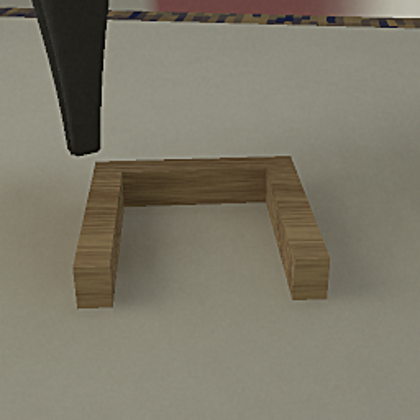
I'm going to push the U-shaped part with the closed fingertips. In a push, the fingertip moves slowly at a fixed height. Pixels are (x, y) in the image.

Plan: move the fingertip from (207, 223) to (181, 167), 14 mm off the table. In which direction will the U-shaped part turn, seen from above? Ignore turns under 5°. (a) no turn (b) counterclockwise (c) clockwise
a
